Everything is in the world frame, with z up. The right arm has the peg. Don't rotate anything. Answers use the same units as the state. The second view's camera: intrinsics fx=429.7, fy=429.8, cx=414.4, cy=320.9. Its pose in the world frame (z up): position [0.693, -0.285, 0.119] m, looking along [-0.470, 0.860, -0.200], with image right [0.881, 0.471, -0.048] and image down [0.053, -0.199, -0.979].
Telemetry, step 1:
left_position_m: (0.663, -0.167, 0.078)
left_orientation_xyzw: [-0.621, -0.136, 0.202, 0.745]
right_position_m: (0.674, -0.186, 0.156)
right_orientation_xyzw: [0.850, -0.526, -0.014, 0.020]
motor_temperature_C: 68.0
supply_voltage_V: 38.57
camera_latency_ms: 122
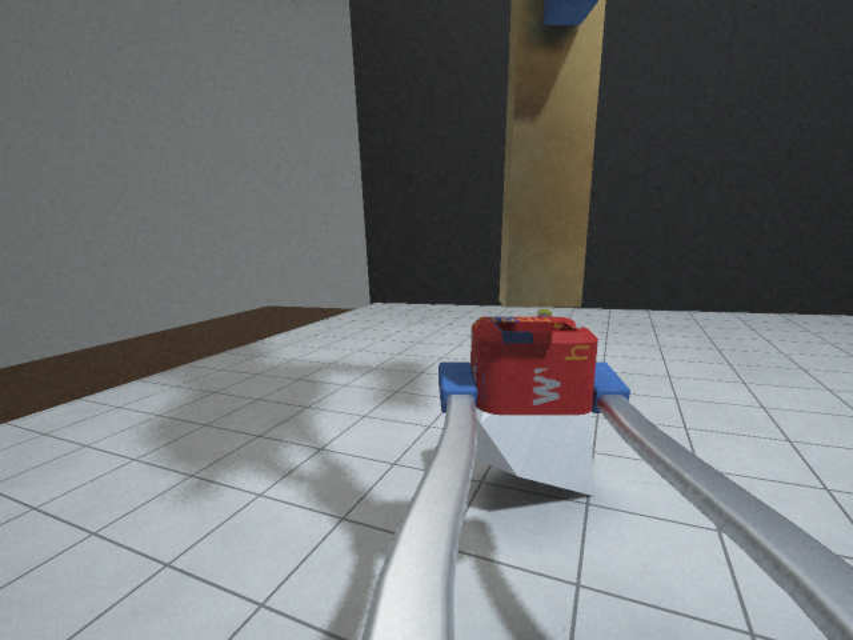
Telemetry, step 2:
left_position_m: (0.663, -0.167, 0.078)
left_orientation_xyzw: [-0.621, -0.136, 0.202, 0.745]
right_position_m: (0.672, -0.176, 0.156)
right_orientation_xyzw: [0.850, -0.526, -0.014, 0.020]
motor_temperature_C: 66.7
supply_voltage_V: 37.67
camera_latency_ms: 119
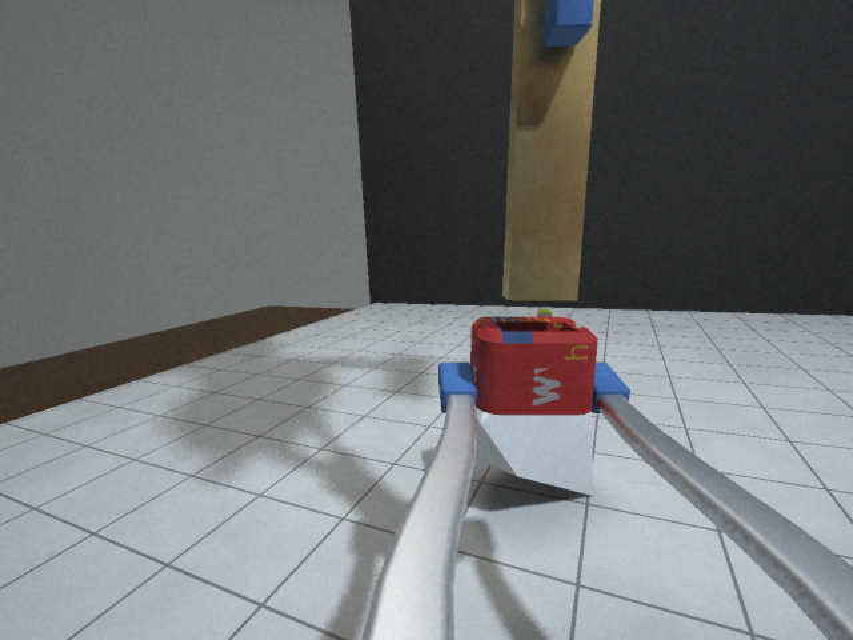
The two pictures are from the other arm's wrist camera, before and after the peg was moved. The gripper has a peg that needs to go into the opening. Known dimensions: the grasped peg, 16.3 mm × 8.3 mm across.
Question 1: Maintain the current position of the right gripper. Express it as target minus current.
(0.000, 0.000, 0.000)
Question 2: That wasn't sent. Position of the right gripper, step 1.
(0.674, -0.186, 0.156)
